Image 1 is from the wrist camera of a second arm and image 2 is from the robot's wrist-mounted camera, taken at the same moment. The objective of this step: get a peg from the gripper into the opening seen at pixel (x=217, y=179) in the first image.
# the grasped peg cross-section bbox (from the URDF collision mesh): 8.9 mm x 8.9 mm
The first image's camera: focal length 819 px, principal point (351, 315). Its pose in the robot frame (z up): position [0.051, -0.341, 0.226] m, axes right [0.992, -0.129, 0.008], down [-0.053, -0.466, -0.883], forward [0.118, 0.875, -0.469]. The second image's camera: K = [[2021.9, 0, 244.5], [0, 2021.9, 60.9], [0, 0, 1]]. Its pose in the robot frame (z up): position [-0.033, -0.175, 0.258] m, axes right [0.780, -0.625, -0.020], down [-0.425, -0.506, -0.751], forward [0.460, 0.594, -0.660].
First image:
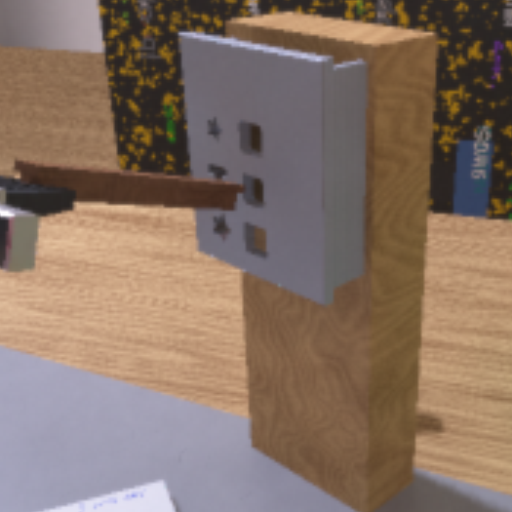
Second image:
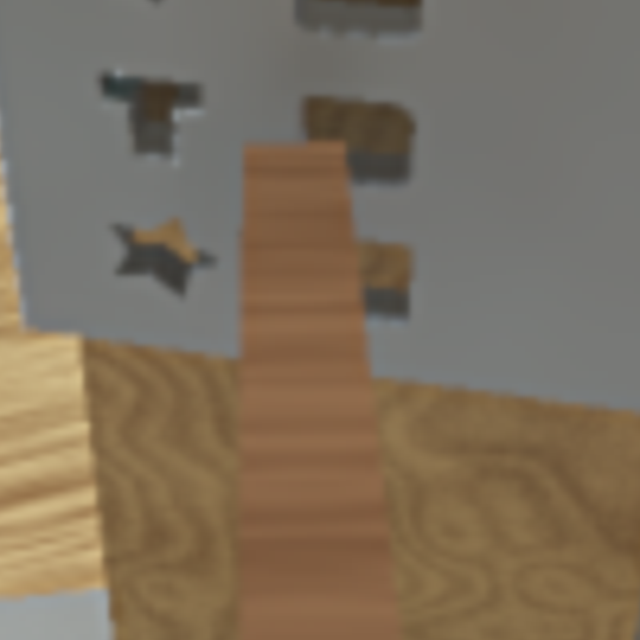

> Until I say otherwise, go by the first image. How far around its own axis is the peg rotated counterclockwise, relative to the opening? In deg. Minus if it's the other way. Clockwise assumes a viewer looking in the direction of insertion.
2
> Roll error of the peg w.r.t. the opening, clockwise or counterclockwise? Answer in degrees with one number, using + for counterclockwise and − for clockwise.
2
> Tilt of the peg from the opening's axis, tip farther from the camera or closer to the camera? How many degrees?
18° farther
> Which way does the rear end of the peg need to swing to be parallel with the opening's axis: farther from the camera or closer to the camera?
Farther
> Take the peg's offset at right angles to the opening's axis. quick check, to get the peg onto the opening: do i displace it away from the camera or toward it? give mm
away from the camera, 11.9 mm
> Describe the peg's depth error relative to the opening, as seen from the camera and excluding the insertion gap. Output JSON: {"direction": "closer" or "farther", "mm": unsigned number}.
{"direction": "closer", "mm": 11.9}
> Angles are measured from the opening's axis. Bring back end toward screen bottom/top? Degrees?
Toward screen bottom, 13°
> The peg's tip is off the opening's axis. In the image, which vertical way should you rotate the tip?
Up
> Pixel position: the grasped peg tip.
(232, 196)
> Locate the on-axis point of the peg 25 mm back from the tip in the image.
(183, 192)
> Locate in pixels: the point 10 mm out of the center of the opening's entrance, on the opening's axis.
(194, 186)
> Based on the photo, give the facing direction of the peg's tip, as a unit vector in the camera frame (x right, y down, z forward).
[0.48, -0.08, 0.87]
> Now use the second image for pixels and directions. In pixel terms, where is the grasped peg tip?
(293, 189)
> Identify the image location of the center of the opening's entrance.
(152, 119)
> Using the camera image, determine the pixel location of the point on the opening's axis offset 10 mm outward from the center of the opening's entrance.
(126, 198)
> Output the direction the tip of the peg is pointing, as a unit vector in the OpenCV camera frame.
[0.00, -0.37, 0.93]
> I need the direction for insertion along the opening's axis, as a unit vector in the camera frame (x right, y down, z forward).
[0.19, -0.65, 0.74]
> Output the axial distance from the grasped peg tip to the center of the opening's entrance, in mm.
5.0
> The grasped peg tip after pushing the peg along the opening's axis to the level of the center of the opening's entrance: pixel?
(303, 149)
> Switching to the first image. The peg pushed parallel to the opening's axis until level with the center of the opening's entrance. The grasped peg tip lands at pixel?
(244, 192)
